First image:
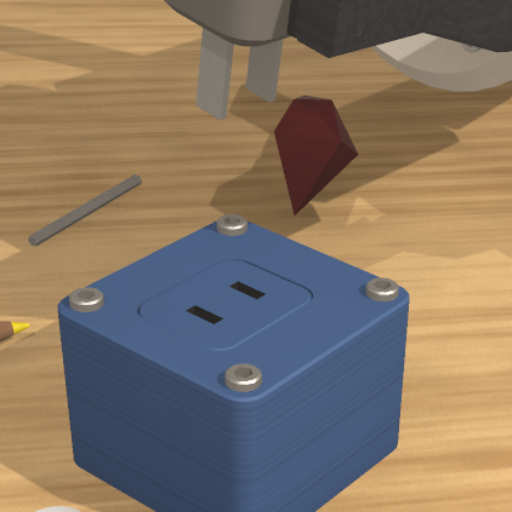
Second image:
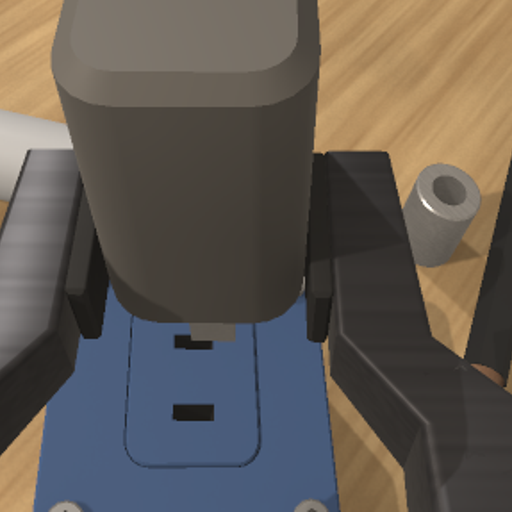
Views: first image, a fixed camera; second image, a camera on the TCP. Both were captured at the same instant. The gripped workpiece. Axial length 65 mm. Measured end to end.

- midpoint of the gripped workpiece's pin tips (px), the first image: (235, 104)
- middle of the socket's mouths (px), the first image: (226, 302)
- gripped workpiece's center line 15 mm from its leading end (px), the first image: (244, 27)
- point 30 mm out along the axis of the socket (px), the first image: (223, 164)
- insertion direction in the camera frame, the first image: [-0.06, 0.80, 0.60]
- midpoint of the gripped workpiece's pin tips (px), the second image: (215, 294)
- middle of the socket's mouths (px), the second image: (193, 376)
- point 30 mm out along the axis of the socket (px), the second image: (208, 303)
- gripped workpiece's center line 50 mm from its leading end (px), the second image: (197, 85)
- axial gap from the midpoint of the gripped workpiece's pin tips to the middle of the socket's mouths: 40.6 mm
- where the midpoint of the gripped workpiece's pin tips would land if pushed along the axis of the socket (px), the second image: (194, 396)
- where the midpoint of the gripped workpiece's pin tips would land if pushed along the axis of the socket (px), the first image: (238, 295)
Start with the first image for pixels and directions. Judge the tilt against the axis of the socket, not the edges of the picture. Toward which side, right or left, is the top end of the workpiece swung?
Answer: right
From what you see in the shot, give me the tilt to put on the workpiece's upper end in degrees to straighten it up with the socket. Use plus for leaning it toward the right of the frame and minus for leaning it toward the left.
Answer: -6°
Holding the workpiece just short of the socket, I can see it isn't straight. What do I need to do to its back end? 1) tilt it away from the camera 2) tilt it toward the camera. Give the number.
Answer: 1
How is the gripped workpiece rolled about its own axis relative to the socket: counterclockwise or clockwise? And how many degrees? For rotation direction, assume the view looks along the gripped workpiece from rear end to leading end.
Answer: clockwise, 3 deg
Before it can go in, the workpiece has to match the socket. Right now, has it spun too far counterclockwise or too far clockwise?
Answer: clockwise
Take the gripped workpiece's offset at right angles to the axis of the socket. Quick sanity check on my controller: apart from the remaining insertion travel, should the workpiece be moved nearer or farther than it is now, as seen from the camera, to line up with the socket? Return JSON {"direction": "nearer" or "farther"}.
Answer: {"direction": "nearer"}
